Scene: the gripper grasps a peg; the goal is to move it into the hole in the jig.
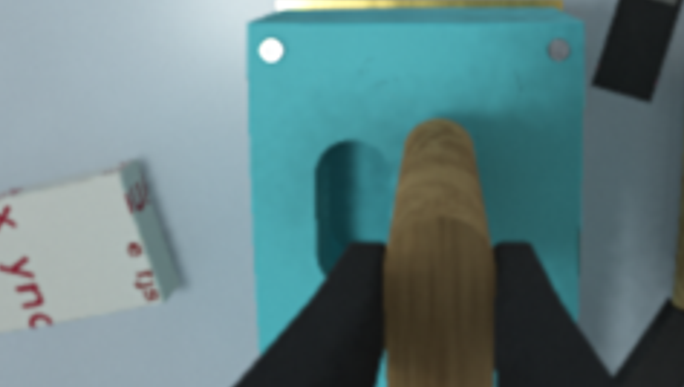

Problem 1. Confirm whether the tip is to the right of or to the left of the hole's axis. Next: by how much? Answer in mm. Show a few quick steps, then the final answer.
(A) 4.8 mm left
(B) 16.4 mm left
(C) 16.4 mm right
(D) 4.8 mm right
Tip at [438, 195], hole at [353, 217]
Gap along the axis ≈ 8.2 mm
Pushed straight in, it lands at [438, 184]
Its miss has a component of 79.0 px to the right
Scale that way ≈ 4.82 px/mm
Offset = 79.0 / 4.82 = 16.4 mm
Final answer: C
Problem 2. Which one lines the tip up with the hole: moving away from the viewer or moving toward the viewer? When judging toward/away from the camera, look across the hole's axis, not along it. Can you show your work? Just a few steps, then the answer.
Tip at [438, 195], hole at [353, 217]
Gap along the axis ≈ 8.2 mm
Pushed straight in, it lands at [438, 184]
Its miss has a component of 46.0 px toward the viewer
Scale that way ≈ 4.58 px/mm
Offset = 46.0 / 4.58 = 10.0 mm
Final answer: away
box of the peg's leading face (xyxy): [403, 119, 474, 268]
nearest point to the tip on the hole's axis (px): [349, 229]
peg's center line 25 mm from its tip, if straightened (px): [438, 233]
